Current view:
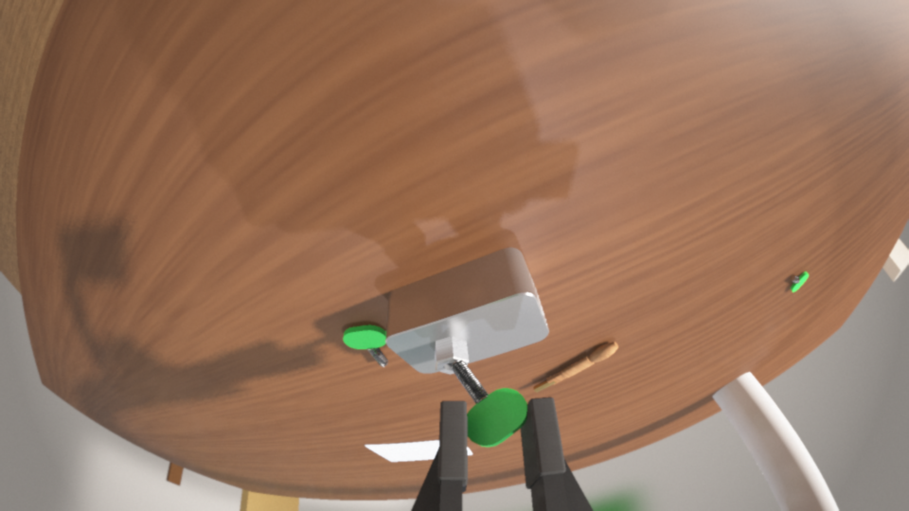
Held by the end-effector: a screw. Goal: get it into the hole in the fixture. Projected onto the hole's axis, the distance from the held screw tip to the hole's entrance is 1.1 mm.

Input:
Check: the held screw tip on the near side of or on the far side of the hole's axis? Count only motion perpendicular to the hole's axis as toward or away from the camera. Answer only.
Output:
near side
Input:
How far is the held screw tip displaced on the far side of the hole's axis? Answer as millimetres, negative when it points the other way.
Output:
-3.1
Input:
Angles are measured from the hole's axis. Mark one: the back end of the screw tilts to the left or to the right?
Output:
right
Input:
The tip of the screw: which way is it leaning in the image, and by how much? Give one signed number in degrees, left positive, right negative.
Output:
25°
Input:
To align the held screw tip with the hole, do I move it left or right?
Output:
left
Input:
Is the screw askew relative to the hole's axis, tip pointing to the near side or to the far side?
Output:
far side
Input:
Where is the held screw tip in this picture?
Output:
[457, 364]
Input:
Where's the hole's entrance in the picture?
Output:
[451, 366]
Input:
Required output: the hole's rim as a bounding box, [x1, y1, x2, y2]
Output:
[443, 362, 460, 370]
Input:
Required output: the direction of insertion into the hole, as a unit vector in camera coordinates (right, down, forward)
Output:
[-0.08, -0.67, 0.74]
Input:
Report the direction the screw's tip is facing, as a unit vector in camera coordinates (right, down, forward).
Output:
[-0.48, -0.48, 0.73]
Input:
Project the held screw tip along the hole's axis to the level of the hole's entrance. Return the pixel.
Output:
[456, 361]
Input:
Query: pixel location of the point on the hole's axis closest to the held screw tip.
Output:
[452, 369]
